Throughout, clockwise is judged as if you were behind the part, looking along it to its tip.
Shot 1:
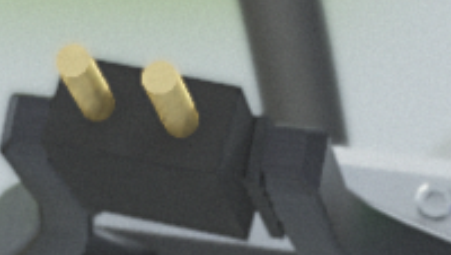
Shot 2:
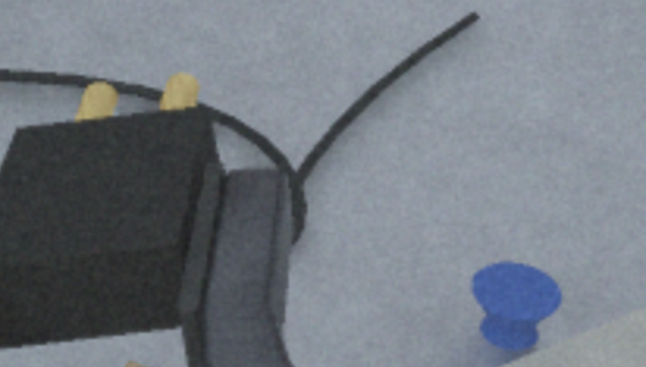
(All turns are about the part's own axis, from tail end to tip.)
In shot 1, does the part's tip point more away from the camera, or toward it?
Toward
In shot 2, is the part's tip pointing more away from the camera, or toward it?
Away
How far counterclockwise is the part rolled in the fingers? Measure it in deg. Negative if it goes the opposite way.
+4
